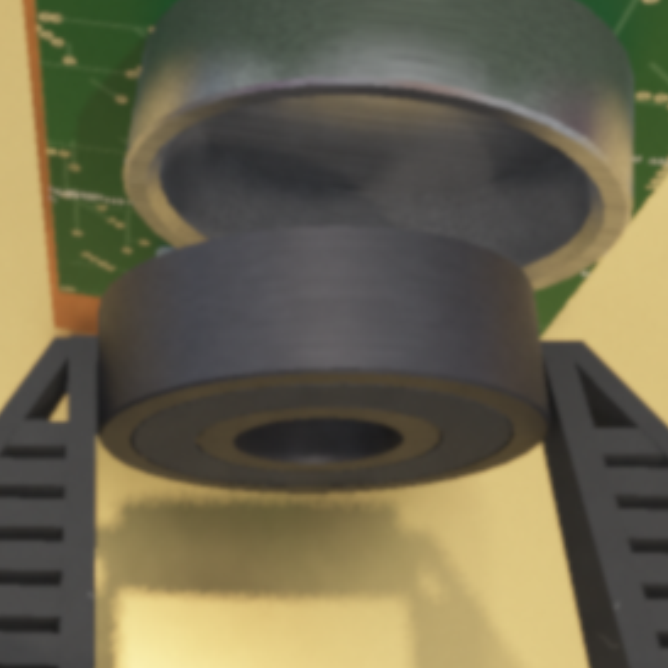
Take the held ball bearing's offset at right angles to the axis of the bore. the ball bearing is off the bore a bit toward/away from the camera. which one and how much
toward, 1.1 mm

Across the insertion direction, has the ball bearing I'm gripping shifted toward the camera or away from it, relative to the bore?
It has shifted toward the camera.

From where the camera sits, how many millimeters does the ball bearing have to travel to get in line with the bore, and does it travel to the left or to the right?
3.7 mm, to the right

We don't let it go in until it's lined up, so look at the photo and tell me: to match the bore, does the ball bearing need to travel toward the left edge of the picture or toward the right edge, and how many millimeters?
Toward the right edge, 3.7 mm

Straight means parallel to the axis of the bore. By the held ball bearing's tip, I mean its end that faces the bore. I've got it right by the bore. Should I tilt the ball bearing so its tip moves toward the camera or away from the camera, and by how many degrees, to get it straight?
Tip away from the camera, 2°

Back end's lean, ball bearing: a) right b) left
a

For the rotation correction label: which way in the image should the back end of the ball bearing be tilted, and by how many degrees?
Left, 8°

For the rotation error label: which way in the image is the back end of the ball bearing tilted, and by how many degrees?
Right, 8°
